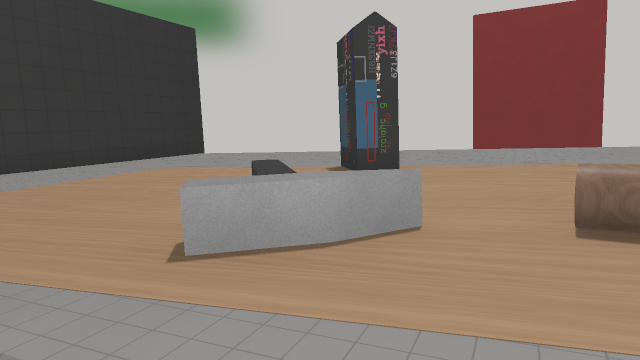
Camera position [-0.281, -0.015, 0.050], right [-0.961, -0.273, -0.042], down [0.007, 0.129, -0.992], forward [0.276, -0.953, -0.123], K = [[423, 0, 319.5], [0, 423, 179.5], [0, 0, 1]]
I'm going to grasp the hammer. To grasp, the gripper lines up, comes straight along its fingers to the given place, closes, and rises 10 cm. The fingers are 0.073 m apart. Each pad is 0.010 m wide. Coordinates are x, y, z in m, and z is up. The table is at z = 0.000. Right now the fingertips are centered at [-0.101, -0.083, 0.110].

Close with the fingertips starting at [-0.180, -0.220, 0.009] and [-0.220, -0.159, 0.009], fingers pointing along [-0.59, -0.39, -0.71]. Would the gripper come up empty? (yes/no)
no
